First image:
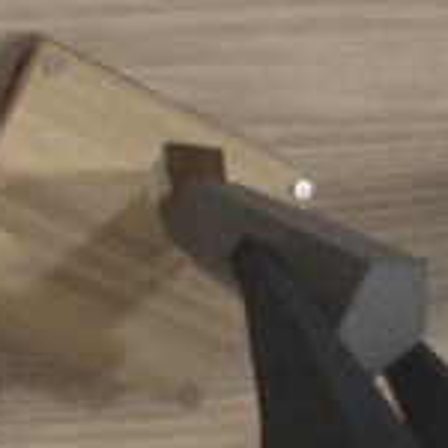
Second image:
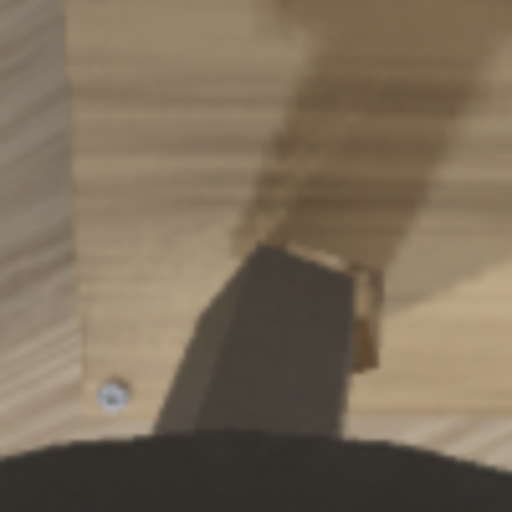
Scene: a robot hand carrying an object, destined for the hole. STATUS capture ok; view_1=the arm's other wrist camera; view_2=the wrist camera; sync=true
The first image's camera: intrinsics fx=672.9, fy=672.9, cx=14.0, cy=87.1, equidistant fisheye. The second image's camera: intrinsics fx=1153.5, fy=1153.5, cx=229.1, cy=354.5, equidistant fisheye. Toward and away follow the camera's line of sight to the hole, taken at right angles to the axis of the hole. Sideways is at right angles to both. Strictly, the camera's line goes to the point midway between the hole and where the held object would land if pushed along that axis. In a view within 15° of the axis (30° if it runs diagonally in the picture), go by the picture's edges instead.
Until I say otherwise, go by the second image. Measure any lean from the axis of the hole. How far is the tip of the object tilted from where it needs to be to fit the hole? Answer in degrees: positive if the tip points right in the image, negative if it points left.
+8°

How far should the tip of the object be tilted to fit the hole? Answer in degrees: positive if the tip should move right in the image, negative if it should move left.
-8°

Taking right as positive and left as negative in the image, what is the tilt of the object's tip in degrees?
8°

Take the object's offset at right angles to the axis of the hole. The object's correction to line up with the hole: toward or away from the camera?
Away

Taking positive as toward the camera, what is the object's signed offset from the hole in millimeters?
+6.7 mm

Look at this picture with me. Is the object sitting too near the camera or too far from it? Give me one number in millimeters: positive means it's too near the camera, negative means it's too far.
+6.7 mm

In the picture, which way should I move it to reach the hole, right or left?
right

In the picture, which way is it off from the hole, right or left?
left

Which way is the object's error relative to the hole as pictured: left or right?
Left
